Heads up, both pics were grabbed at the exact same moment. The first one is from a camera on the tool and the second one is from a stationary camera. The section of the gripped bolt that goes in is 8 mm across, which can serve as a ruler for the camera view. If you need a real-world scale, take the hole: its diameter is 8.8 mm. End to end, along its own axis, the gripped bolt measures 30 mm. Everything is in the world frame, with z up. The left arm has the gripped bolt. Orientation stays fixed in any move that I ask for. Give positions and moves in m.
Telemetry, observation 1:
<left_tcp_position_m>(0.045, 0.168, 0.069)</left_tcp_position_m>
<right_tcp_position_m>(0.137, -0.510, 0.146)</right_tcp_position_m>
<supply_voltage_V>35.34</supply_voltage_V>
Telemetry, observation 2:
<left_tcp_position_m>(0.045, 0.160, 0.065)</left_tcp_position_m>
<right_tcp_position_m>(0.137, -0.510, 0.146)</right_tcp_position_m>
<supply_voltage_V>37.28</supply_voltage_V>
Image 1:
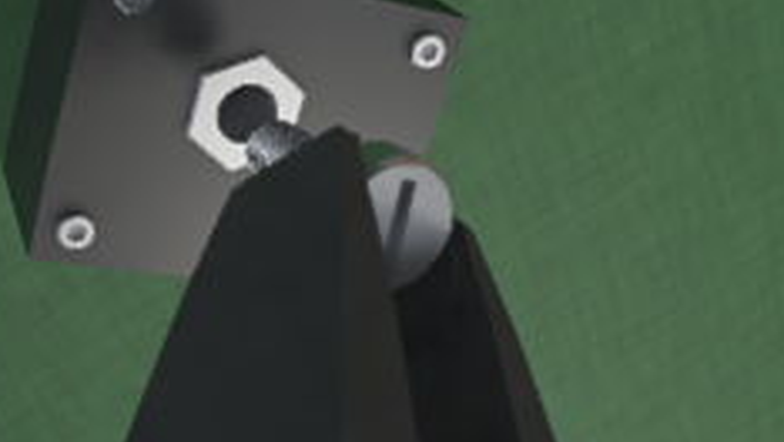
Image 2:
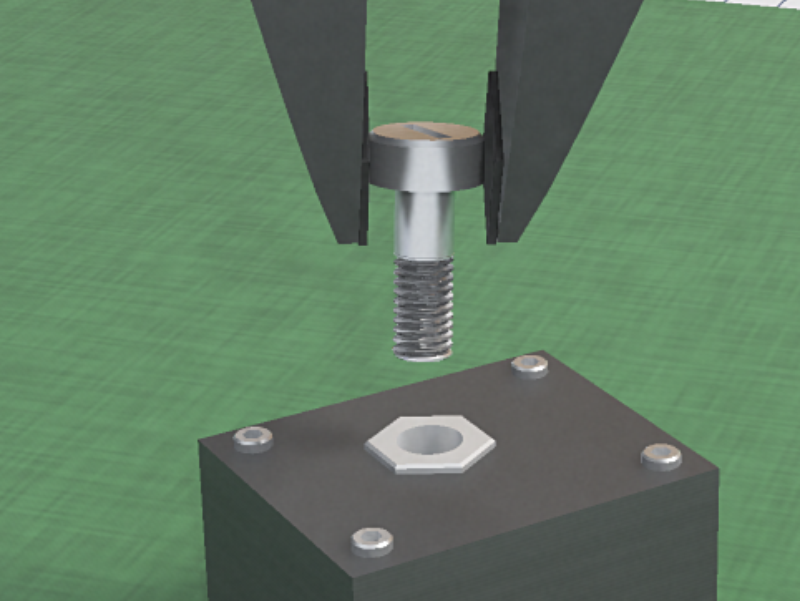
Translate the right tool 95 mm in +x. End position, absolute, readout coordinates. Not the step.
(0.232, -0.510, 0.146)
